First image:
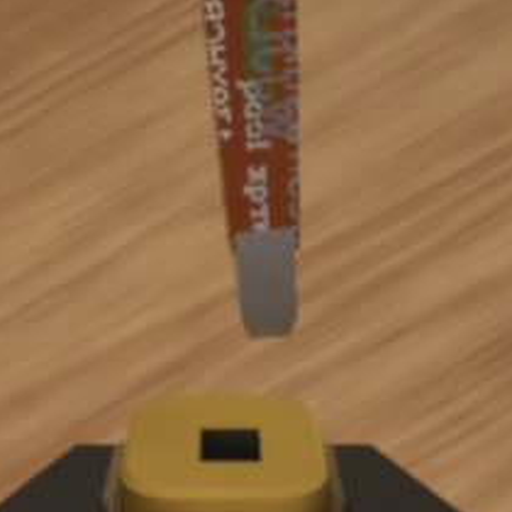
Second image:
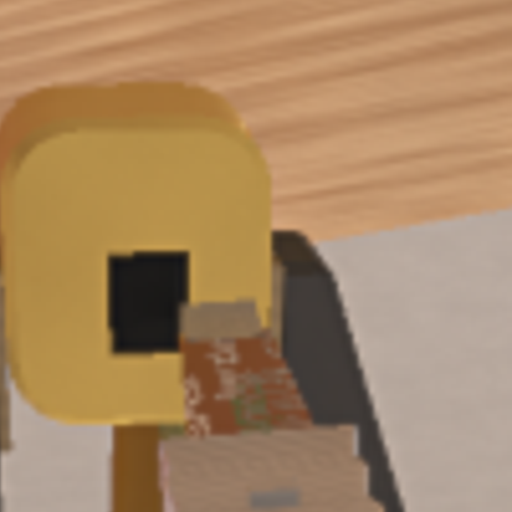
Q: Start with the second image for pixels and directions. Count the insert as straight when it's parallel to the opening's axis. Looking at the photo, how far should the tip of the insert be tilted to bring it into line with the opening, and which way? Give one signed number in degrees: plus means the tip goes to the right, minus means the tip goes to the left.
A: -3°

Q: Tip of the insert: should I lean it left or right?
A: Left.

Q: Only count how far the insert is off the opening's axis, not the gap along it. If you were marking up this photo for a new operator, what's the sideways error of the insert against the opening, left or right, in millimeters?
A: Right, 5.6 mm

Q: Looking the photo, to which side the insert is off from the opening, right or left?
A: Right

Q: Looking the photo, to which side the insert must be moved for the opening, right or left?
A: Left

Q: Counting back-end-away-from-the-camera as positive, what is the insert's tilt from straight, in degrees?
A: -4 degrees

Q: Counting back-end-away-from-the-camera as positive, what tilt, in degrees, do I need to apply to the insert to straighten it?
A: 4 degrees
